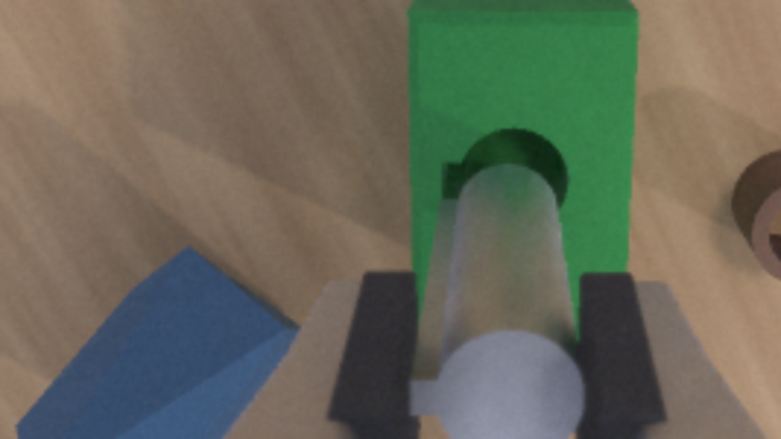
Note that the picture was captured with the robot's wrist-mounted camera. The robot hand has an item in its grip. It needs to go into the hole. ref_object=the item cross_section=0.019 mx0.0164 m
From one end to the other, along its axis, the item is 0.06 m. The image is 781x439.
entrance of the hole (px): (513, 181)
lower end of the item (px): (507, 211)
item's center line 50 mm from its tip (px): (509, 356)
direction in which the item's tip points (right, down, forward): [-0.01, -0.29, 0.96]
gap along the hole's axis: 0.67 cm
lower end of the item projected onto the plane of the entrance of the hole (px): (506, 198)
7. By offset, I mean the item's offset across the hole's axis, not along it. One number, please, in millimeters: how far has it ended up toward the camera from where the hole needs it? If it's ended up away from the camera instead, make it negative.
-3.0 mm
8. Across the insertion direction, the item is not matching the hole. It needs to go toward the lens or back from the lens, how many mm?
Toward the lens, 3.0 mm.
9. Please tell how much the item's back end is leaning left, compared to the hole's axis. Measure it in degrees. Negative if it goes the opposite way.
0
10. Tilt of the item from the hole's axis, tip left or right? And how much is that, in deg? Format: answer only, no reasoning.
0°
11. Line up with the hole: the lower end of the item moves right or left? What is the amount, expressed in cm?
right, 0.11 cm
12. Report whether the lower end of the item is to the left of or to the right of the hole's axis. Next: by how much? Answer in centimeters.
left, 0.11 cm
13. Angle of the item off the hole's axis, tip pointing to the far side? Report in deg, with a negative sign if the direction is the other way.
0
